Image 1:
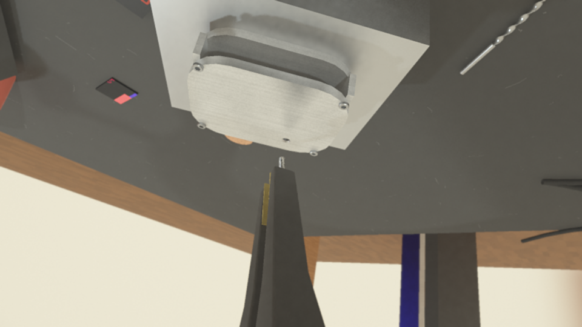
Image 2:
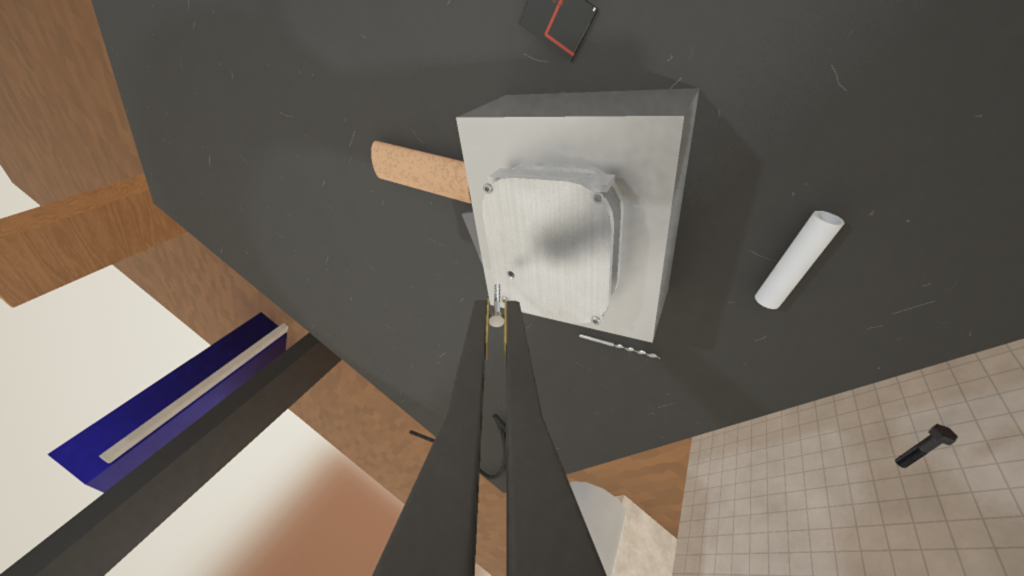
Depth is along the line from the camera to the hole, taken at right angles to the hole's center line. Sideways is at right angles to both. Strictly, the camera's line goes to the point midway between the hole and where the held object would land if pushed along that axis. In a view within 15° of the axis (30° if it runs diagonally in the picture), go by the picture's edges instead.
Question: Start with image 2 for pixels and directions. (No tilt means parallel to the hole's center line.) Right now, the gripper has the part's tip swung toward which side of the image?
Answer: Left

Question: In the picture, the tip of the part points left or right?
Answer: left

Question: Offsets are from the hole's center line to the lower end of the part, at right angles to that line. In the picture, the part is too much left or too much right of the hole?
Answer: Too much left

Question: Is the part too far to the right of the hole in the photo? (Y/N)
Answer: N

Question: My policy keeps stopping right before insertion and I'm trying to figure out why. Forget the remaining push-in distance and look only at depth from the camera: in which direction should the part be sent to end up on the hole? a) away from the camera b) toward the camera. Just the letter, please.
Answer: b

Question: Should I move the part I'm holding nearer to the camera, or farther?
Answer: I should move it nearer.

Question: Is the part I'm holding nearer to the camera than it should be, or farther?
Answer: It's farther than it should be.
